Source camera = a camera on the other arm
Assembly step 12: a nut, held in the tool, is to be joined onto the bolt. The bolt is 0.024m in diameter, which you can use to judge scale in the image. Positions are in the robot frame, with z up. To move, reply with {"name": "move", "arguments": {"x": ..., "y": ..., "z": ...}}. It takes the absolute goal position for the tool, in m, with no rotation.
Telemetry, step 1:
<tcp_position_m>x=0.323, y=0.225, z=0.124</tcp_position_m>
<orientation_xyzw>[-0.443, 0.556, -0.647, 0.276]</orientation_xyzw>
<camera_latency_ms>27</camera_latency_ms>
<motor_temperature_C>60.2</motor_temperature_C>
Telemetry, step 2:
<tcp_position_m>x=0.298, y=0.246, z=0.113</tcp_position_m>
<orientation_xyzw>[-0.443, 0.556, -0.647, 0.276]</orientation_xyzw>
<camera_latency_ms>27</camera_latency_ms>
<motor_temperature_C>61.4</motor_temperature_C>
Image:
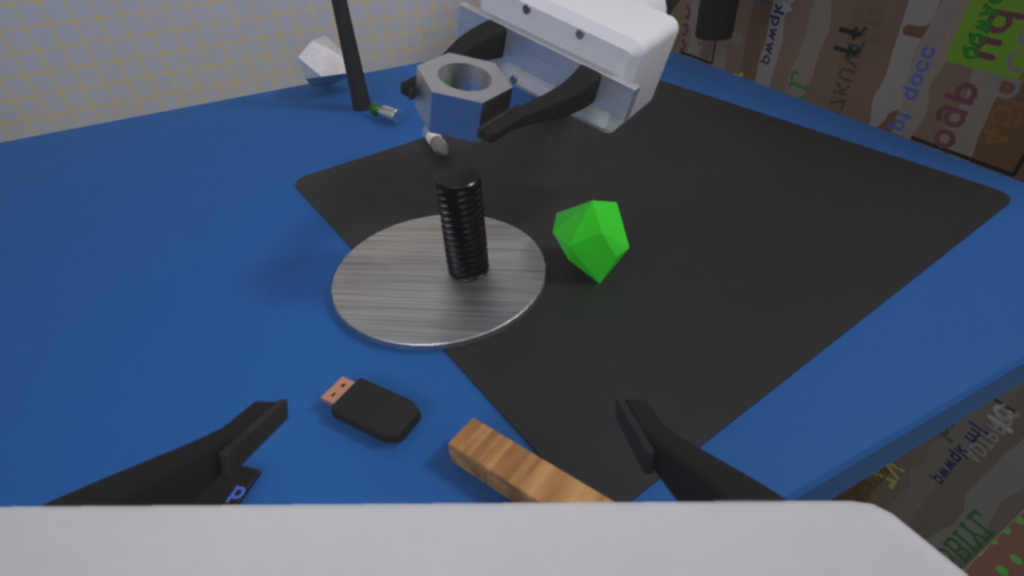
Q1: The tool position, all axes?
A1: x=0.298, y=0.246, z=0.113
